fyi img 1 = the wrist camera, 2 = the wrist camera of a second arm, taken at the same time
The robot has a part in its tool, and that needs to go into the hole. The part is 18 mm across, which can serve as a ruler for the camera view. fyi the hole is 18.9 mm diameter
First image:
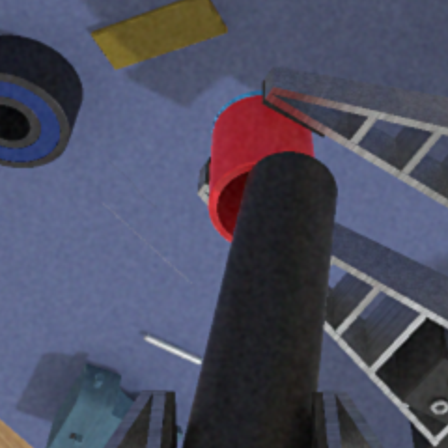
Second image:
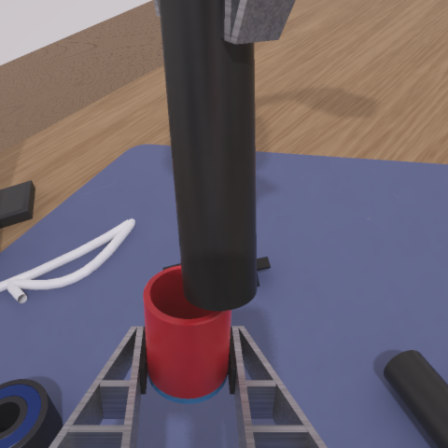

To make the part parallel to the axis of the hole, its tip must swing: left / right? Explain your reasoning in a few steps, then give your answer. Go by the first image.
Tip at [291, 190]
50 mm back along its center line: [259, 374]
If it were straight, that would be at [303, 377]
The difference has a component of 43.9 px left
At about 6.56 px/mm, that's 43.9 / 6.56 = 6.7 mm
Its tail end leans asin(6.7 / 50) = 8° that way, so its tip points right
=> Left

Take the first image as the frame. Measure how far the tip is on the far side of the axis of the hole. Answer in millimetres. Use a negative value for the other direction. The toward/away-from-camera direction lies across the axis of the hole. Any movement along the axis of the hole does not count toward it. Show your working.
The first image: tip at [291, 190], hole at [263, 208]
The second image: tip at [219, 288], hole at [187, 292]
Let g be the gap along the axis, d the offset away from the first image's camera, and s the offset to the right in the first image
s ≈ 5.6 mm
In the first image it looks -3.3 mm out along the axis: 0.58 g + 0.81 d - 0.02 s = -3.3
In the second image it looks 0.9 mm out along the axis: 0.75 g - 0.38 d - 0.54 s = 0.9
Solving: g = 2.4 mm, d = -5.6 mm
=> -5.6
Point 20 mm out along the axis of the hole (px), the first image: [265, 272]
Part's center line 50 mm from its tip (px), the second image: [209, 81]
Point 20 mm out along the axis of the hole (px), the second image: [187, 225]
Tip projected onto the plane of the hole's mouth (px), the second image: [219, 295]
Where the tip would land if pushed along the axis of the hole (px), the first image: [290, 183]
